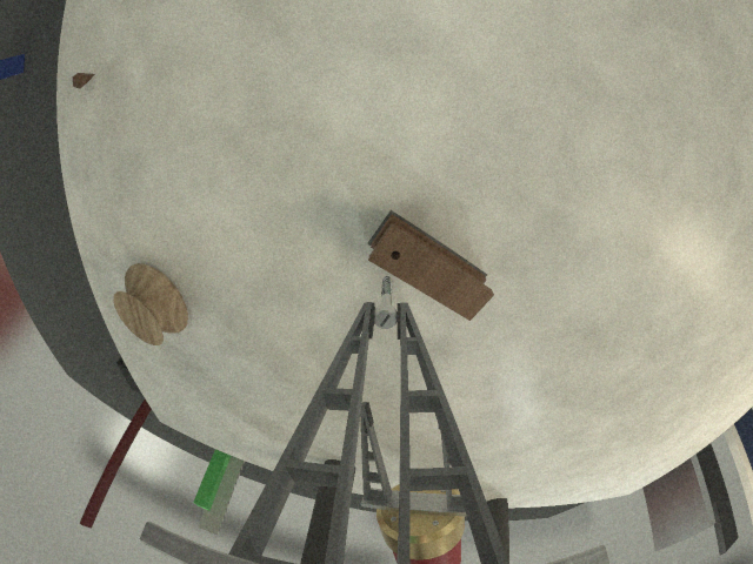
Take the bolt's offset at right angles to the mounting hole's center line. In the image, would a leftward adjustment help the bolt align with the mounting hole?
No

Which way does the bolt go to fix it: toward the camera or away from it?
Away from the camera, 1 mm.

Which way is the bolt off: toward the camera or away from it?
Toward the camera, 1 mm.
